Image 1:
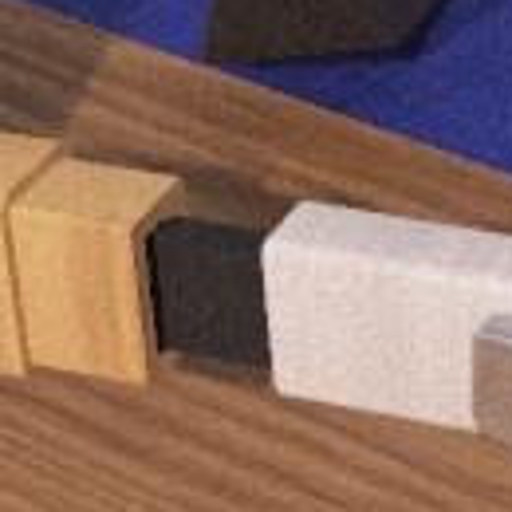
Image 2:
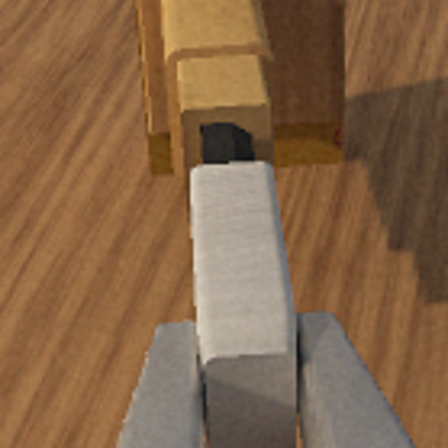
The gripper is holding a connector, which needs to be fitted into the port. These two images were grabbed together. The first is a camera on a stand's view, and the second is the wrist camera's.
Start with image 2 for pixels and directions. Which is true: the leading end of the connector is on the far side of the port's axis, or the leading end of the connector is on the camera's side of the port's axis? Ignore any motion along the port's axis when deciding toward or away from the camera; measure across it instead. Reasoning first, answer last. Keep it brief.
Image 2: tip at (227, 165), port at (228, 167)
Image 1: tip at (174, 276), port at (166, 282)
Let g be the gap along the axis, d the offset away from image 2's camera, and s the offset to the right in image 2
s ≈ 0.0 mm
In image 2 it looks -0.3 mm out along the axis: 0.56 g + 0.83 d = -0.3
In image 1 it looks 0.8 mm out along the axis: 0.9 g + 0.27 d + 0.35 s = 0.8
Solving: g = 1.3 mm, d = -1.2 mm
=> camera's side
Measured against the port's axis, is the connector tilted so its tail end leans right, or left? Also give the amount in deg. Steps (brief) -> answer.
Tip at (227, 165)
50 mm back along its center line: (249, 390)
If it were straight, that would be at (256, 391)
The difference has a component of 6.5 px left
At about 8.15 px/mm, that's 6.5 / 8.15 = 0.8 mm
Its tail end leans asin(0.8 / 50) = 1° that way, so its tip points right
=> left, 1°
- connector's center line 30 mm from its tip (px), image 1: (399, 317)
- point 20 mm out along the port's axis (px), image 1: (315, 308)
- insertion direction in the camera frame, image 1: [-0.93, -0.17, 0.34]
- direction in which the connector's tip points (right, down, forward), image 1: [-0.92, -0.18, 0.35]
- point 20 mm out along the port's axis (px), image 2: (238, 243)
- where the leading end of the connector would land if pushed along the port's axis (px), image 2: (227, 161)
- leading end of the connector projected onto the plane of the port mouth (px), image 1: (165, 274)
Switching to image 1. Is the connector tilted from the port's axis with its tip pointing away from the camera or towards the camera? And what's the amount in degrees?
away, 1°
